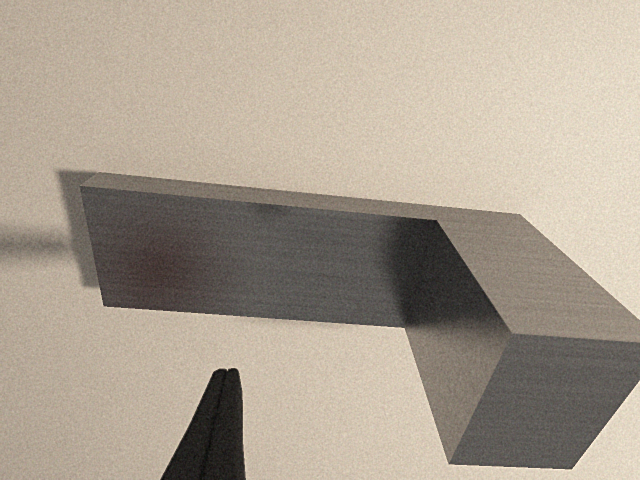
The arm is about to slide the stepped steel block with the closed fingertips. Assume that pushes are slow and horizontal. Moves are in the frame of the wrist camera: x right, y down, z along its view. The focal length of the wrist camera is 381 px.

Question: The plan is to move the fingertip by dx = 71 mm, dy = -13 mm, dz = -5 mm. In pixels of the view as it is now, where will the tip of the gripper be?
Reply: (552, 327)

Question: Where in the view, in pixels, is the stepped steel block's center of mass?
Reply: (397, 293)

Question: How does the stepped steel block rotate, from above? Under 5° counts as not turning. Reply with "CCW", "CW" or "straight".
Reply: CW

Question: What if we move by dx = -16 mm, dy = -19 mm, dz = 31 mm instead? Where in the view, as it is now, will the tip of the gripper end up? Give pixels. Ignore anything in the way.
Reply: (201, 281)
